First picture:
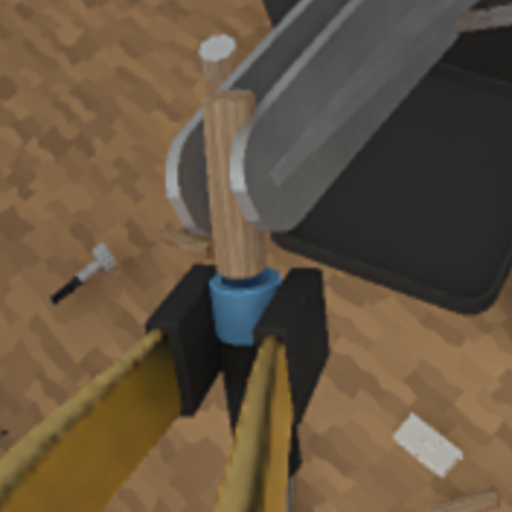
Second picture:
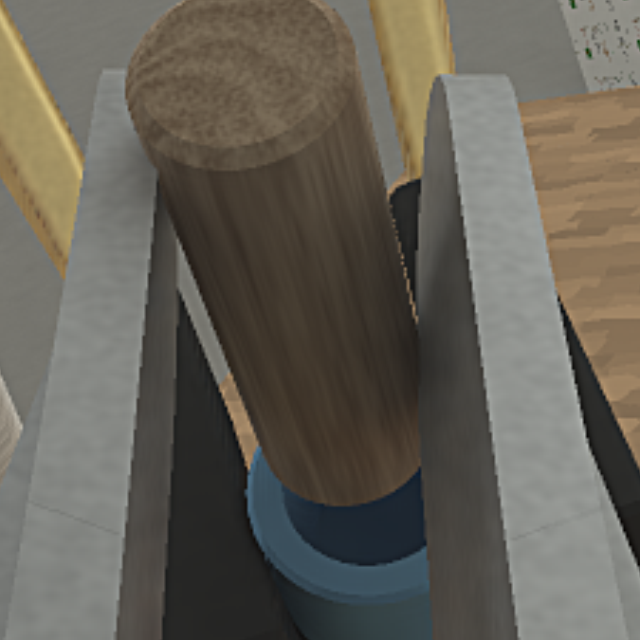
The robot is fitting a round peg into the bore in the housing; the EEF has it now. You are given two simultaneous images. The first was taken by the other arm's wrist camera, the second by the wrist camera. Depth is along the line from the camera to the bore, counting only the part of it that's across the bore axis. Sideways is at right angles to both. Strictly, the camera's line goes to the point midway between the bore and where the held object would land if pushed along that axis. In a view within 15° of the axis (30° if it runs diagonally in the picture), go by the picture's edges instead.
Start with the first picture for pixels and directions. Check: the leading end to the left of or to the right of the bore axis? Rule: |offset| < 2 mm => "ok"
ok
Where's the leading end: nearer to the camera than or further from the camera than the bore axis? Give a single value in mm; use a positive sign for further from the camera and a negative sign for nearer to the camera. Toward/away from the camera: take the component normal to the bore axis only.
-2.2
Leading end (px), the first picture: (241, 270)
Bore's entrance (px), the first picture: (245, 278)
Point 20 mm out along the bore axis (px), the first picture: (236, 180)
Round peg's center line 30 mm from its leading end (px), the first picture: (229, 118)
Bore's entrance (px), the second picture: (370, 480)
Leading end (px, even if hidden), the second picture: (348, 429)
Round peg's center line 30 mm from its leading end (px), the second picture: (256, 126)
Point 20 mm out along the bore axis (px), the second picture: (319, 306)
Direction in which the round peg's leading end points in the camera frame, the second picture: [0.17, 0.56, 0.81]
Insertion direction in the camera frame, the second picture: [0.17, 0.56, 0.81]
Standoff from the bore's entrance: 2.6 mm
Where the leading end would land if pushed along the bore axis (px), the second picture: (354, 448)
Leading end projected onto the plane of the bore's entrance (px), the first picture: (243, 282)
